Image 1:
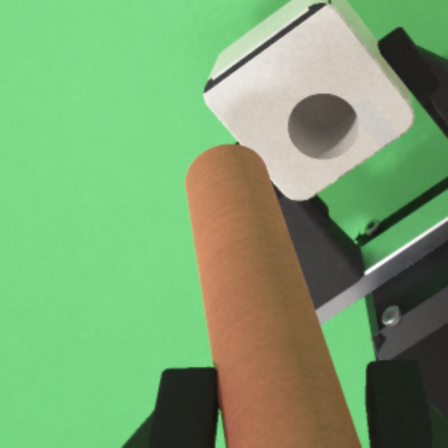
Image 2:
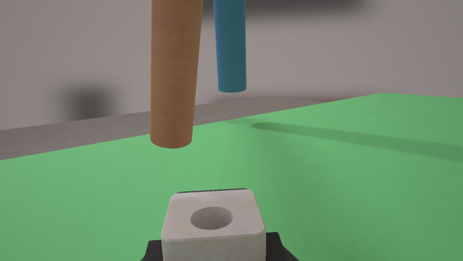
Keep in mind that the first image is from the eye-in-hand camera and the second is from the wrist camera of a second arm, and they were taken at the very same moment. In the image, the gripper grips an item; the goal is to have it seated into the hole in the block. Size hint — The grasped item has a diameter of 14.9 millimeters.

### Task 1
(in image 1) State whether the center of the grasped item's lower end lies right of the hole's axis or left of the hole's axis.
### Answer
left
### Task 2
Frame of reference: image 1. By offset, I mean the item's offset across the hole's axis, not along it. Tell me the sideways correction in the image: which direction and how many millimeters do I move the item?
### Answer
Right, 17 mm
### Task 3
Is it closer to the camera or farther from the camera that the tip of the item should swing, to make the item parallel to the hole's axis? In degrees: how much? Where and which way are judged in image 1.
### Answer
2.7° farther
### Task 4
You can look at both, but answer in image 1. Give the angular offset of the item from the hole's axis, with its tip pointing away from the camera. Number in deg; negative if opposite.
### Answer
-2.7
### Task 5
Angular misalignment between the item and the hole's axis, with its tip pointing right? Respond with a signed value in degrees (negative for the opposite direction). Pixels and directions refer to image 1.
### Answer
-14.2
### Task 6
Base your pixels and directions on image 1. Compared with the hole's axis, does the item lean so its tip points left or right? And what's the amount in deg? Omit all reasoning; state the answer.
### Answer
14.2° left
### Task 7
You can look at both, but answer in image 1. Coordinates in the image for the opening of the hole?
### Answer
[323, 126]
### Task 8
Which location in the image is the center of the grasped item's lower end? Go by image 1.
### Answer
[227, 180]
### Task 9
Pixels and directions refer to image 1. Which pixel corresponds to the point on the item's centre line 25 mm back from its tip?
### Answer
[246, 260]
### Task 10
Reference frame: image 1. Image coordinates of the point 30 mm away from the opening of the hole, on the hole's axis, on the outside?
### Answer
[321, 189]
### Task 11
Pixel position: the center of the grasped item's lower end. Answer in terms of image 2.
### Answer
[171, 138]
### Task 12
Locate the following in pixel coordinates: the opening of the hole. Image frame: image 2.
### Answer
[211, 217]
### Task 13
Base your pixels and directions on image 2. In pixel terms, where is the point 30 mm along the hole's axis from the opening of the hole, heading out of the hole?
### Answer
[208, 134]
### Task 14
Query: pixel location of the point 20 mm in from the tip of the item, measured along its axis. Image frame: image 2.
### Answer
[173, 84]
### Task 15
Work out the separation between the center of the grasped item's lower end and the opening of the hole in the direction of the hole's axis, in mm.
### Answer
27
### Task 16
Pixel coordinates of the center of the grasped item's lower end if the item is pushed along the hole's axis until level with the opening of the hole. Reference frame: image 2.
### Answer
[176, 205]
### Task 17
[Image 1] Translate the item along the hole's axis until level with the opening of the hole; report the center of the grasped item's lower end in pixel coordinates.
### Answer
[242, 126]
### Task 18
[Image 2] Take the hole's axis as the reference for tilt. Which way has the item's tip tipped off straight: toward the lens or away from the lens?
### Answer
Away from the lens, by 12.7°.
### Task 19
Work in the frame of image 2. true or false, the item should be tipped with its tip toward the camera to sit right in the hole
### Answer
true
